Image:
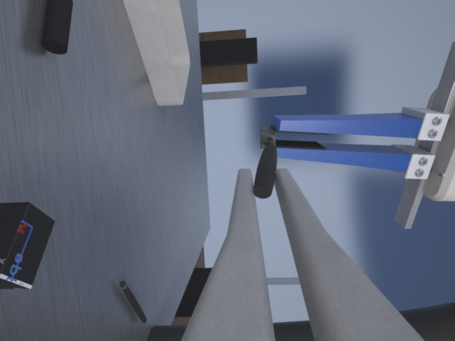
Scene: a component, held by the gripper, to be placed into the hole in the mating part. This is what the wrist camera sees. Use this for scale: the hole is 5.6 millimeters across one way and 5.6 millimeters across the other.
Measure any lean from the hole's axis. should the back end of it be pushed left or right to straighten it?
right
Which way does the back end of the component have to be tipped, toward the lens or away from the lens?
Away from the lens
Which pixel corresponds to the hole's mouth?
[268, 141]
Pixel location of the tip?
[271, 144]
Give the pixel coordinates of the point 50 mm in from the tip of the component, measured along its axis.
[267, 167]
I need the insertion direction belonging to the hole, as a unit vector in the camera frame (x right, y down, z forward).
[0.08, -0.38, 0.92]
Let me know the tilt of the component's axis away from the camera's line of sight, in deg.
11 degrees
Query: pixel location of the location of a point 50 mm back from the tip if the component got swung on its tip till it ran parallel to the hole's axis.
[277, 180]
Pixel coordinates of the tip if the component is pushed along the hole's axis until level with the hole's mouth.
[270, 141]
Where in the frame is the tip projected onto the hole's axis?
[268, 144]
